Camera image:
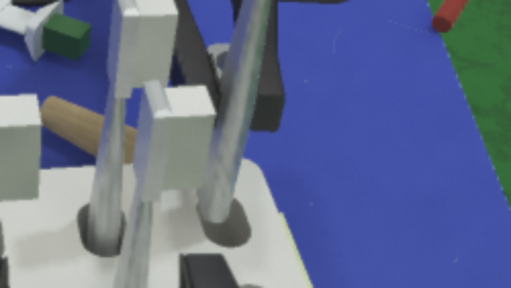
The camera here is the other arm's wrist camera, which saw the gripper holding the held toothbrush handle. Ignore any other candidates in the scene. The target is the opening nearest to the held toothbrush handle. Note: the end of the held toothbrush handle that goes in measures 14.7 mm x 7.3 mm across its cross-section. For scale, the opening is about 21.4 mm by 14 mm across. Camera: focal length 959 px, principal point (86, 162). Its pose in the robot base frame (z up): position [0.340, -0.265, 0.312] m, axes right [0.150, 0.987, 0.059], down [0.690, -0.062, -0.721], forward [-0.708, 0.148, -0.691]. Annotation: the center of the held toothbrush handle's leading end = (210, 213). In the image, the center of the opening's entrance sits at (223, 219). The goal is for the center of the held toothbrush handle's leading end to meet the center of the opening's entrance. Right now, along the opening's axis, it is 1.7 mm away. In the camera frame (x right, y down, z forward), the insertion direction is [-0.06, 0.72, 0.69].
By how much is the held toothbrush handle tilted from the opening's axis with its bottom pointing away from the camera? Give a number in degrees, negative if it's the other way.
0
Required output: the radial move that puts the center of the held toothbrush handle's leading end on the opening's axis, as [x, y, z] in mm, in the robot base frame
[1.2, 4.0, 0.0]
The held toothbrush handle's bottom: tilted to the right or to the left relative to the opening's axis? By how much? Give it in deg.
0°
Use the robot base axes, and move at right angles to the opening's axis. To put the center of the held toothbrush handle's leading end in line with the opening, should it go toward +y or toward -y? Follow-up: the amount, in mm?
+y, 4.0 mm
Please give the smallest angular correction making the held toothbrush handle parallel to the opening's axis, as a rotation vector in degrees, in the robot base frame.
[0, 0, 0]
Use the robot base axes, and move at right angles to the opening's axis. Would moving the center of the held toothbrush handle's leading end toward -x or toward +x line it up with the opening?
+x
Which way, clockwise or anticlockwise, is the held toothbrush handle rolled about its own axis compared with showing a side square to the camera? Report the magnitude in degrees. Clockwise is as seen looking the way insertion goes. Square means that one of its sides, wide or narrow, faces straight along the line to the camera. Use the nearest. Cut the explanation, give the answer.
anticlockwise, 23°
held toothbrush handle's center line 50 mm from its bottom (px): (240, 76)
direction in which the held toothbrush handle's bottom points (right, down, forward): [-0.06, 0.72, 0.69]
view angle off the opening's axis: 44°
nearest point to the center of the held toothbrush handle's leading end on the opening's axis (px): (224, 215)
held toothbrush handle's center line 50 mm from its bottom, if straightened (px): (239, 76)
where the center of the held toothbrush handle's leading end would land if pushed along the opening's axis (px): (209, 217)
